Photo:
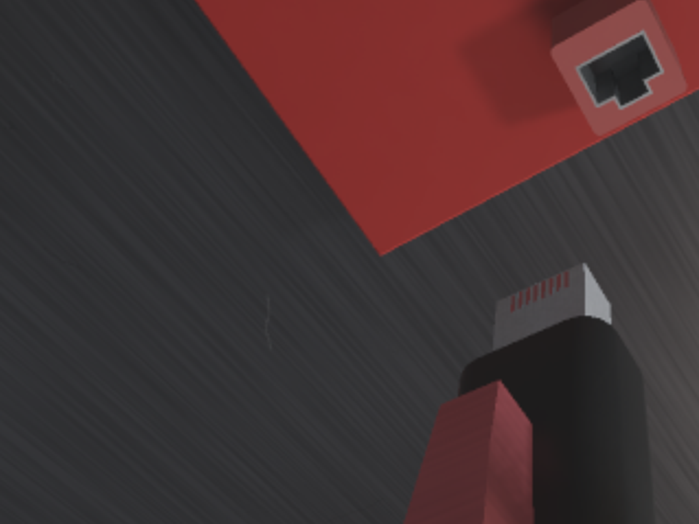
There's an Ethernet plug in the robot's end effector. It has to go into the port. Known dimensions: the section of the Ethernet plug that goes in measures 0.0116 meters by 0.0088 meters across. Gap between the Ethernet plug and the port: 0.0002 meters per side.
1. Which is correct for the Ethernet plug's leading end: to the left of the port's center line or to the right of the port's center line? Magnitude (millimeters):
Left, 12 mm
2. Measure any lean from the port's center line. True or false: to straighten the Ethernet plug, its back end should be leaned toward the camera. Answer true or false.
true
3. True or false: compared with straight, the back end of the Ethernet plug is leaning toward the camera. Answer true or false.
false
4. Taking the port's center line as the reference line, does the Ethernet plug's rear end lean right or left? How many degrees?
Left, 1 degree
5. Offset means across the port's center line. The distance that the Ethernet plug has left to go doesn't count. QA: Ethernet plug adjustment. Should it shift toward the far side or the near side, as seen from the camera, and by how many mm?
Near side, 5 mm
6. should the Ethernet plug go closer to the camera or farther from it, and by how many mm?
closer to the camera, 5 mm
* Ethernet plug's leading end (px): (553, 302)
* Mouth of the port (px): (619, 69)
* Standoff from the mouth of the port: 68 mm
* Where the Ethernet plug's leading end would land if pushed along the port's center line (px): (551, 107)
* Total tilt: 5 degrees
